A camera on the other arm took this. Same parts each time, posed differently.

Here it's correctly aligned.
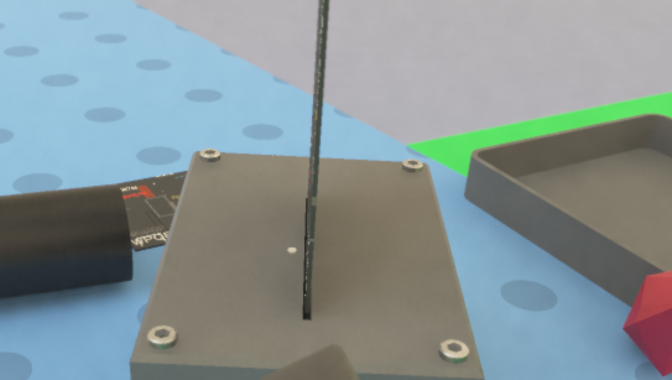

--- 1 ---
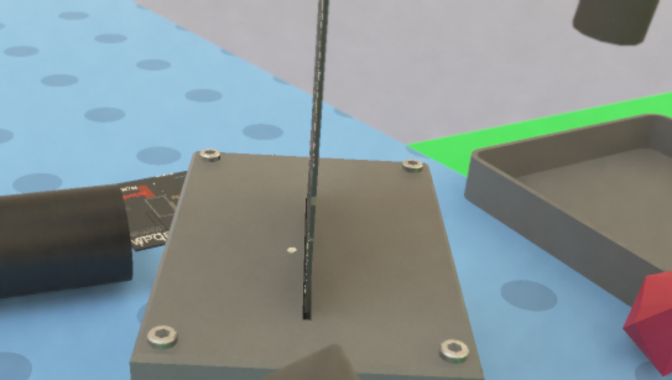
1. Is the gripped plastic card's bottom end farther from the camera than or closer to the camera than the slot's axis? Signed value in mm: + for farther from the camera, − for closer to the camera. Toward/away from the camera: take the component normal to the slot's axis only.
0.1
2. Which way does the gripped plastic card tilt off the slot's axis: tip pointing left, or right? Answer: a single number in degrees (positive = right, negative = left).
0
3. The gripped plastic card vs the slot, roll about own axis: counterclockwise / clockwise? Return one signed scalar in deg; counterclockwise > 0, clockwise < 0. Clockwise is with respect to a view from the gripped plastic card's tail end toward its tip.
0
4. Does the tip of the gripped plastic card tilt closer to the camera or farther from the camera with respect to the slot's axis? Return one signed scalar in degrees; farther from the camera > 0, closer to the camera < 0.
0

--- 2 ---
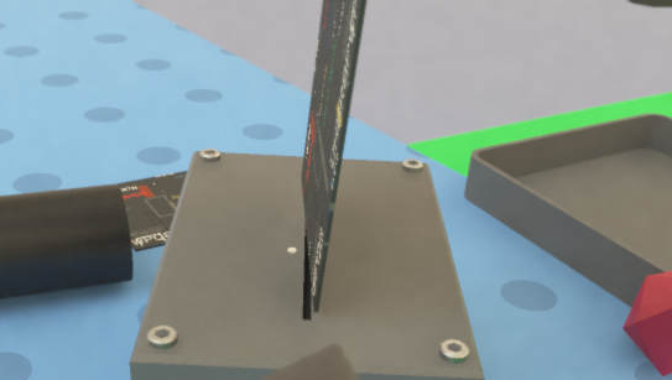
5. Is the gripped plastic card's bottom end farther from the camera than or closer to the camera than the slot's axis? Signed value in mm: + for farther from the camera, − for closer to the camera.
0.0
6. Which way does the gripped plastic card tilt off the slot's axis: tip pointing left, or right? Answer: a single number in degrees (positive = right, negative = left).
-4
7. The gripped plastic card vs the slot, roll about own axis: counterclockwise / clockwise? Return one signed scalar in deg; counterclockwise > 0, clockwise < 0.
4
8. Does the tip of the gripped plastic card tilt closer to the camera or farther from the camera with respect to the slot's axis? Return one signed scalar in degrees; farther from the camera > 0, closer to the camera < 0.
4

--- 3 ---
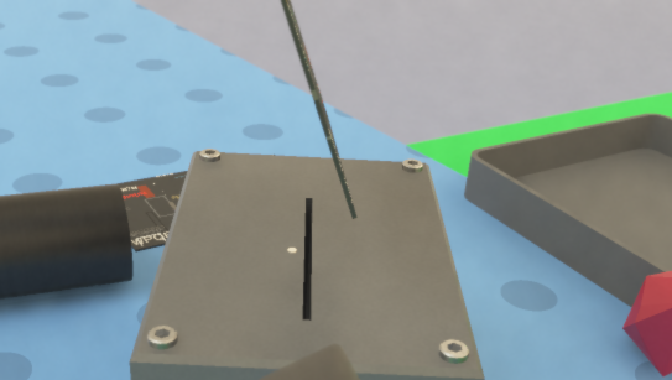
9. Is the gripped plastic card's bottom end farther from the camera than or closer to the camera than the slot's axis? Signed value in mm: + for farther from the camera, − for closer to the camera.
0.4
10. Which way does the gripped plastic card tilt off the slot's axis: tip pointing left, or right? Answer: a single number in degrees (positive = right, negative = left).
21
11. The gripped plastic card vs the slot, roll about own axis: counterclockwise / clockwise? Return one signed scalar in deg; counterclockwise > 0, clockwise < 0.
5
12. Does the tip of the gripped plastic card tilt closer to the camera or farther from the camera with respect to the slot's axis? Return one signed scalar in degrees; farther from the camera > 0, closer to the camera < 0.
1

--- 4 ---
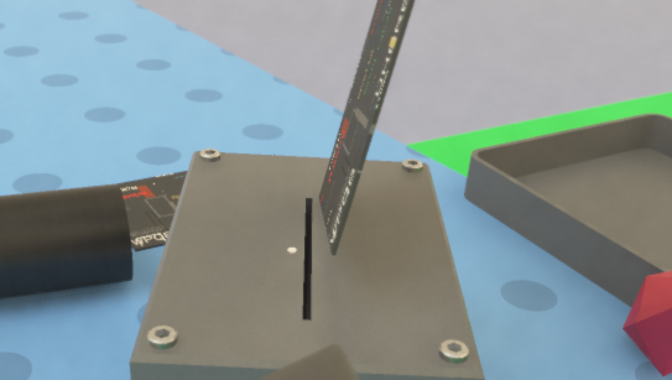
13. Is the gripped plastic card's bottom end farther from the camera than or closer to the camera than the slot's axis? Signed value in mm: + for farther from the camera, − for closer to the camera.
0.9
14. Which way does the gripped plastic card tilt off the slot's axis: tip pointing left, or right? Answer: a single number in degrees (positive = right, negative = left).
-13
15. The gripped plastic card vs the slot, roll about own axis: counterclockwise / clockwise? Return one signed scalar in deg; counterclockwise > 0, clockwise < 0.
0
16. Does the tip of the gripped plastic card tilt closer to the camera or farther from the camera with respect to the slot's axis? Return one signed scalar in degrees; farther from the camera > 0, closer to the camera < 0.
-16

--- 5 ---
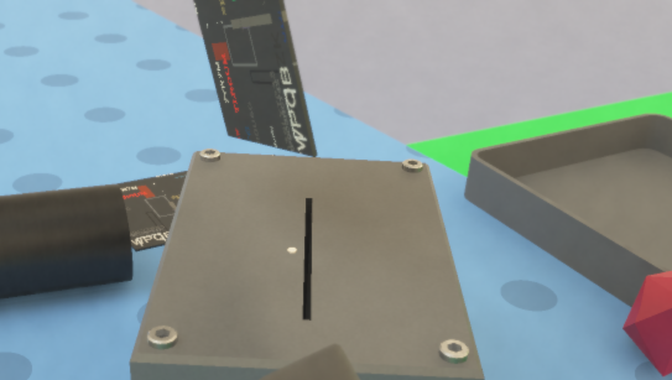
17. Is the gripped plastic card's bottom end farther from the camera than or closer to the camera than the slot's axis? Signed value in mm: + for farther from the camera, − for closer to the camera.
1.0
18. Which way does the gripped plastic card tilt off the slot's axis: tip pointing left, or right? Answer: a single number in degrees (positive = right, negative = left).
15
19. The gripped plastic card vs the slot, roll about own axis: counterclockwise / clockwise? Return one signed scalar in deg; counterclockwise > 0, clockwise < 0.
25
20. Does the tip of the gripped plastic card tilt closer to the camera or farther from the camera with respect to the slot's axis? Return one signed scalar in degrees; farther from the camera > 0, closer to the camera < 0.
-13

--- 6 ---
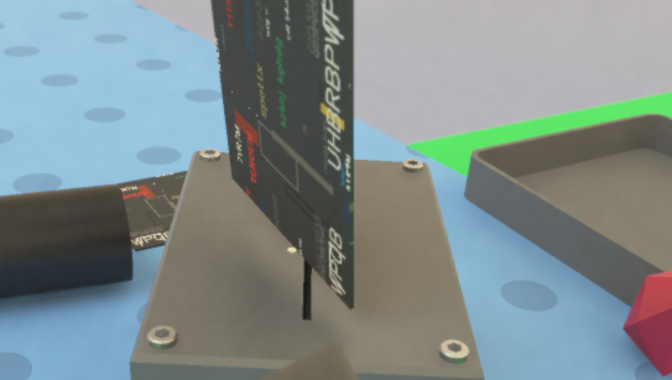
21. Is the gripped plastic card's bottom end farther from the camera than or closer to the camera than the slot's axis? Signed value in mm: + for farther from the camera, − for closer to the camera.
-5.5
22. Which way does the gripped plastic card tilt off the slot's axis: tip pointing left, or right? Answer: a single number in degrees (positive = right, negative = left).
5
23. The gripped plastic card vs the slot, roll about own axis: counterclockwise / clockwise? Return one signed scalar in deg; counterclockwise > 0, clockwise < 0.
30
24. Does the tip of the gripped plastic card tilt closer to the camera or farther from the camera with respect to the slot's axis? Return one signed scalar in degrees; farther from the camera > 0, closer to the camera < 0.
10

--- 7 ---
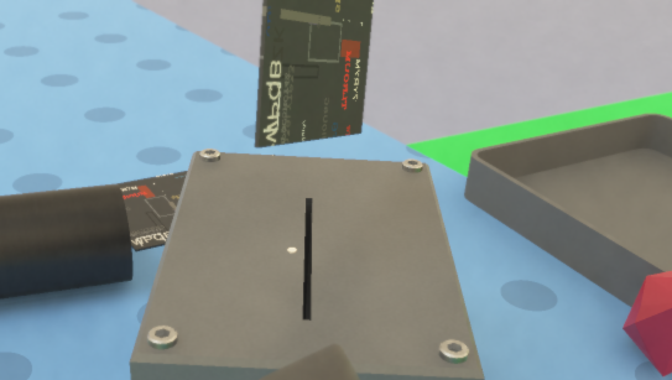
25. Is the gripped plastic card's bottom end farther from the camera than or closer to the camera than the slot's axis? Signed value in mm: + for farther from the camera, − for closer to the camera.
8.9
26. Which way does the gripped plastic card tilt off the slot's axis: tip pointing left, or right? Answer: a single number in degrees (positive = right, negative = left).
-1
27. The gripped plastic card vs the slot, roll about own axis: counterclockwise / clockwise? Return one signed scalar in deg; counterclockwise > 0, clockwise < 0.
-26
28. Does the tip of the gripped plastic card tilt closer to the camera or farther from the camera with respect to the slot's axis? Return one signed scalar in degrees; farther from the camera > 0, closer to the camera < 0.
-17
